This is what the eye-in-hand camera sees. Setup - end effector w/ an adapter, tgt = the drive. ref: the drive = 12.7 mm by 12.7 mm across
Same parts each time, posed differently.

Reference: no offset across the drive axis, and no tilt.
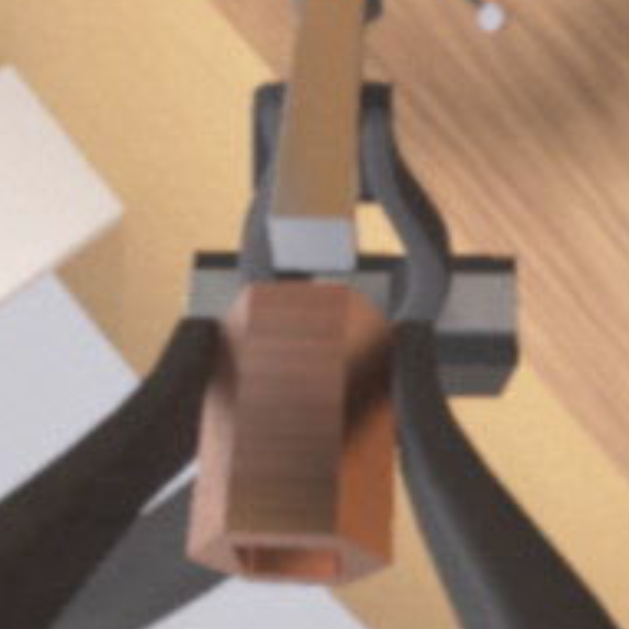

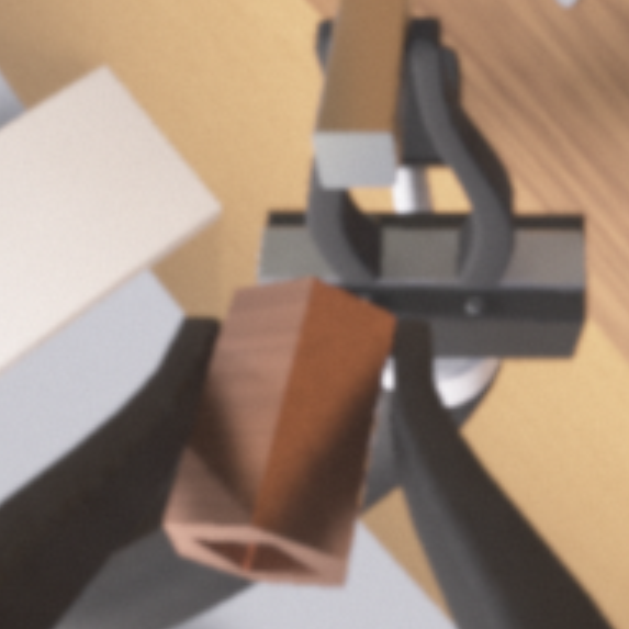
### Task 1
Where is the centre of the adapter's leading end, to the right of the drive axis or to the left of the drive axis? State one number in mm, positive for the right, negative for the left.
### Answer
-2.4
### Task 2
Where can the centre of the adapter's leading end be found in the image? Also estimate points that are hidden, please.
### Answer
(314, 325)
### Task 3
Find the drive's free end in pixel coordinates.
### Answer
(355, 161)
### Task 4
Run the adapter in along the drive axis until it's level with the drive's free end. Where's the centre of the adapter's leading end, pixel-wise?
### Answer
(337, 178)
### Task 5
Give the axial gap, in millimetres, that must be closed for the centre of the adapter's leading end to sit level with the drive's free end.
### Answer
28.5 mm

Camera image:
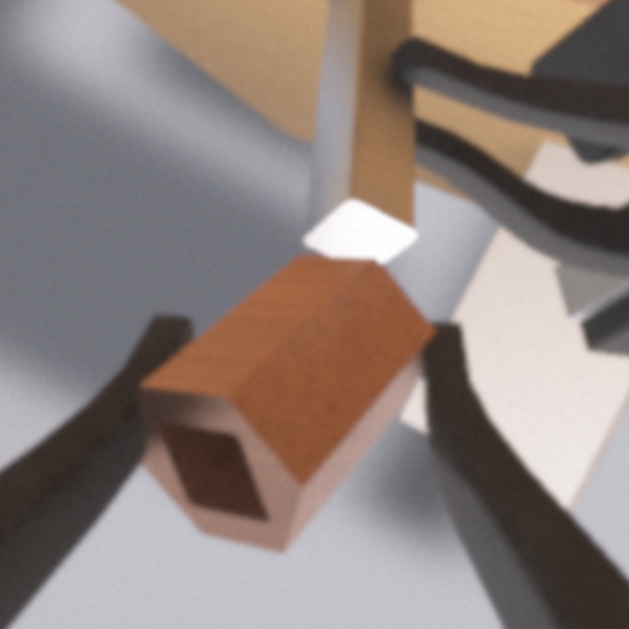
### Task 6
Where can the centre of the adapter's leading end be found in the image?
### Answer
(355, 325)
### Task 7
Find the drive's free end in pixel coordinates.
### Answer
(359, 238)
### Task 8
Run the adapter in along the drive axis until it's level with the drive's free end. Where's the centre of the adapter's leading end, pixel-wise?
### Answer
(359, 245)
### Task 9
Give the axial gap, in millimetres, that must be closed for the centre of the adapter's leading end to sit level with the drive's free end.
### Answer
14.7 mm

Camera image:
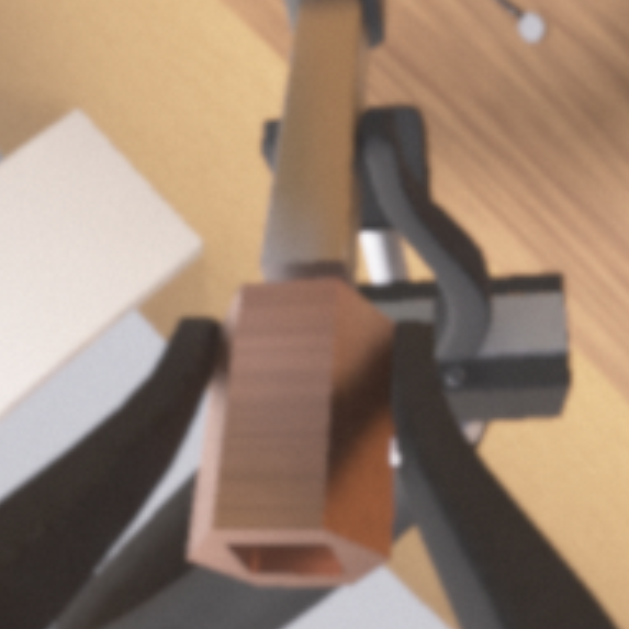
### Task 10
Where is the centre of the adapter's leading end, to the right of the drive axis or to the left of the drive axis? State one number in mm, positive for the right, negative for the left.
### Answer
0.0
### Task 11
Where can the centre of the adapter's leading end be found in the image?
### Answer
(305, 325)
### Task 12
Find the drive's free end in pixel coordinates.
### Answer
(309, 287)
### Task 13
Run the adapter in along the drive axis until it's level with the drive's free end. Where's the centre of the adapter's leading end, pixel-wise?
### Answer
(308, 287)
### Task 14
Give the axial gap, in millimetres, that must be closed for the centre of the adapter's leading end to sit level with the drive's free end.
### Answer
6.7 mm

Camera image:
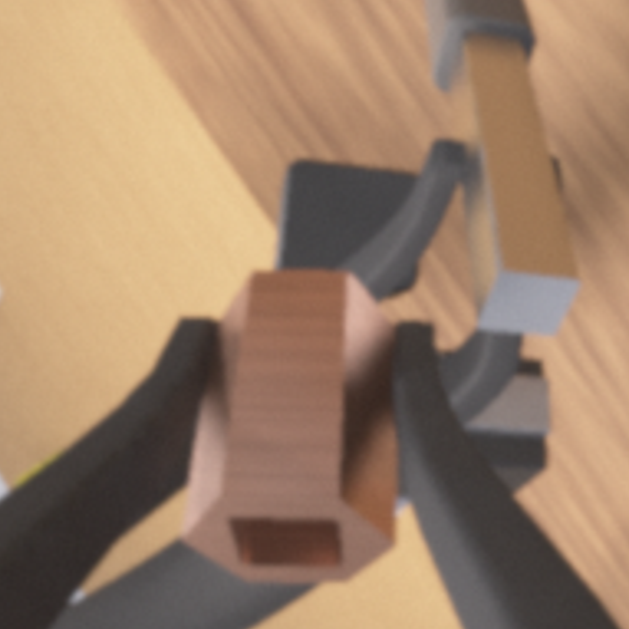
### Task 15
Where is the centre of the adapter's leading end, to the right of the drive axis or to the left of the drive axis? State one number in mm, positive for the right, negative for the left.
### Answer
-32.6
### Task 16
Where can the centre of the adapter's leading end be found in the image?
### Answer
(305, 324)
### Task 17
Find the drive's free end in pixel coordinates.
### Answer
(528, 305)
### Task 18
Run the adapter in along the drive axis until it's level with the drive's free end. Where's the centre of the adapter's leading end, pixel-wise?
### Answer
(306, 312)
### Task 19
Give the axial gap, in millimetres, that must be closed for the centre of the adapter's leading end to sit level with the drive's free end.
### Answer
2.4 mm

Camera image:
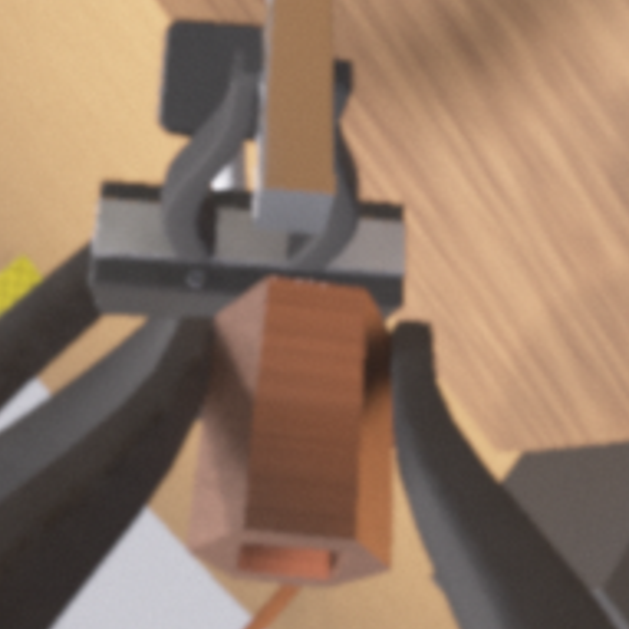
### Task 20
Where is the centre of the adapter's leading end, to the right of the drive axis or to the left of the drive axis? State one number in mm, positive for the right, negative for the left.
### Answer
2.4
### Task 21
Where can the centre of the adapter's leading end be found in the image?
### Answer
(306, 325)
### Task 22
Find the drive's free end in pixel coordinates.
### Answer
(292, 212)
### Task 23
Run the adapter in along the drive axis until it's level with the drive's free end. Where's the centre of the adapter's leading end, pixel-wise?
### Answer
(307, 170)
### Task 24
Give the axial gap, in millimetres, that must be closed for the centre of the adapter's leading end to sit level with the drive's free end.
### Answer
27.8 mm

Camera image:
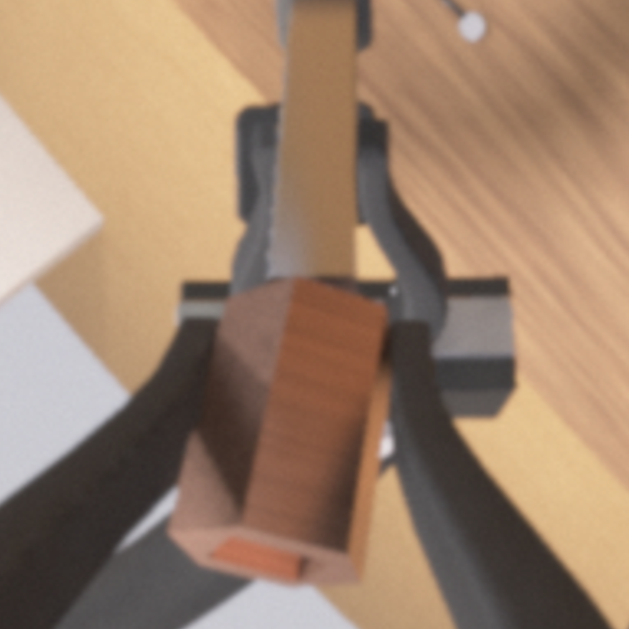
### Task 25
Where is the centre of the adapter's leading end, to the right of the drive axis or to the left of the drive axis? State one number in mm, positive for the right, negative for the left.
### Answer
0.0
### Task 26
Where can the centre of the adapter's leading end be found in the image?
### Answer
(313, 325)
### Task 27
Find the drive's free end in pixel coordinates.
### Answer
(313, 300)
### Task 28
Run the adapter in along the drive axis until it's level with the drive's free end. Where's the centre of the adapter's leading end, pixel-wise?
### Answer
(313, 300)
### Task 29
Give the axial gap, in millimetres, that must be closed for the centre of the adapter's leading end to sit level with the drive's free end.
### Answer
4.4 mm

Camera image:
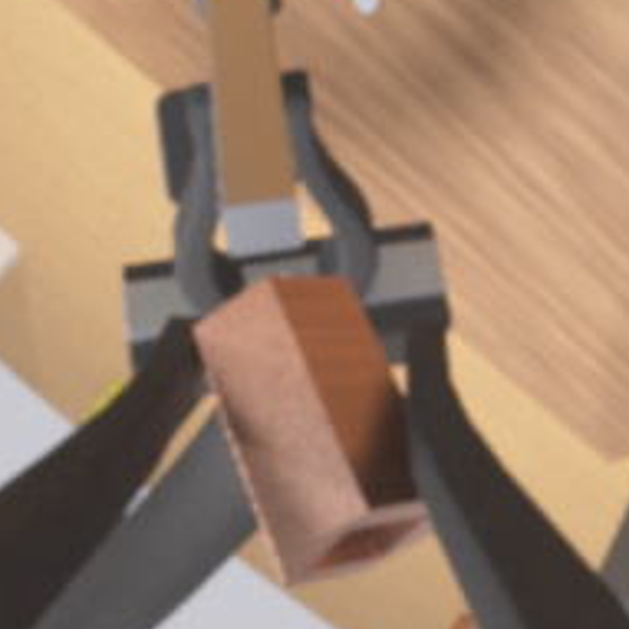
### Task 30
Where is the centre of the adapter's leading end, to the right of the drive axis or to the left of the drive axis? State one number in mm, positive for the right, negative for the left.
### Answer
-0.2
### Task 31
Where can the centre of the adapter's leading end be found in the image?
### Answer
(274, 325)
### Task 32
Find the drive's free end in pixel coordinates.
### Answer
(263, 228)
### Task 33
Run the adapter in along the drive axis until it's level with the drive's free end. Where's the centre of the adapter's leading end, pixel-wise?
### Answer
(259, 210)
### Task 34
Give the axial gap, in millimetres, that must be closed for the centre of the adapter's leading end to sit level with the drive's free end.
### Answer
21.7 mm
